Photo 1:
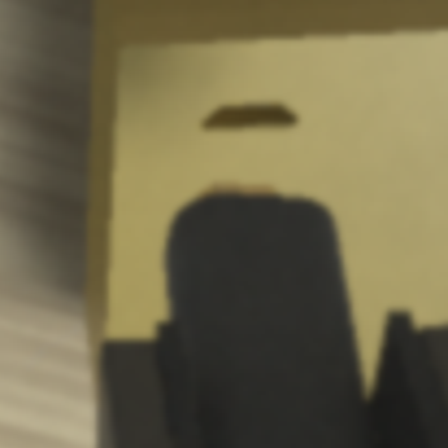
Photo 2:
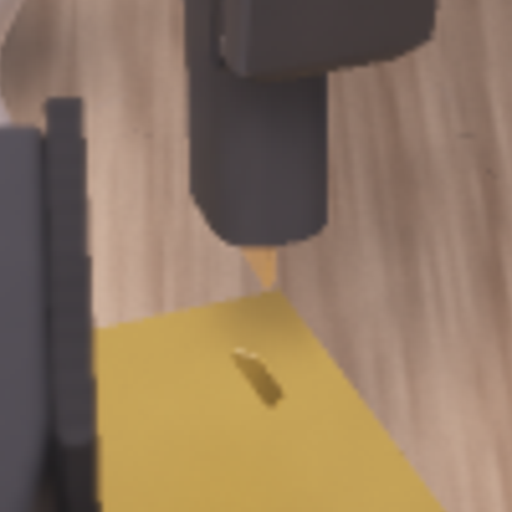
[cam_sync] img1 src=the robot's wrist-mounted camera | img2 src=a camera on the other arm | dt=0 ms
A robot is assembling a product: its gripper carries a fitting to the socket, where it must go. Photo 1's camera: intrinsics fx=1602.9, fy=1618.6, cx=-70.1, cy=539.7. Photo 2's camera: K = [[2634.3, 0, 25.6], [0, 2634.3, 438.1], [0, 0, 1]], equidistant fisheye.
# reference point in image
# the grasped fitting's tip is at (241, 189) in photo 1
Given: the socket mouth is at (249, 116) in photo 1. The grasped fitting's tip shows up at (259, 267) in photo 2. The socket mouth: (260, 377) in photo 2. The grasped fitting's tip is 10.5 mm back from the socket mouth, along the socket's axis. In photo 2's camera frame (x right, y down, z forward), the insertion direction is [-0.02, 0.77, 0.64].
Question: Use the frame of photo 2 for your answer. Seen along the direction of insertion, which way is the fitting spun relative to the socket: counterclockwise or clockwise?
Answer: It's spun clockwise.
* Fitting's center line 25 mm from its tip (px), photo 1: (271, 418)
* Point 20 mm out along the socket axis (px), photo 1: (287, 262)
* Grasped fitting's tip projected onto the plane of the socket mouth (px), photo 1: (224, 117)
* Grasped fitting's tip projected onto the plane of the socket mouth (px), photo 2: (251, 362)
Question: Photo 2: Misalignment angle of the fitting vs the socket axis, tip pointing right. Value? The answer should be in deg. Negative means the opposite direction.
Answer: 4.9
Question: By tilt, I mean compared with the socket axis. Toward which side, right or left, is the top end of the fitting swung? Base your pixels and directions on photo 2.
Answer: left
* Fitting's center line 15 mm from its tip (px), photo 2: (257, 120)
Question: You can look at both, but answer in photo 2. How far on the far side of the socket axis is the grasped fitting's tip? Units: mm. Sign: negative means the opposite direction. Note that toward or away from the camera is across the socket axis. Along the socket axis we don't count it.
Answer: 2
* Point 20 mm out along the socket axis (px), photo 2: (277, 190)
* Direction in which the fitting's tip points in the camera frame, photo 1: [0.04, -0.78, 0.62]
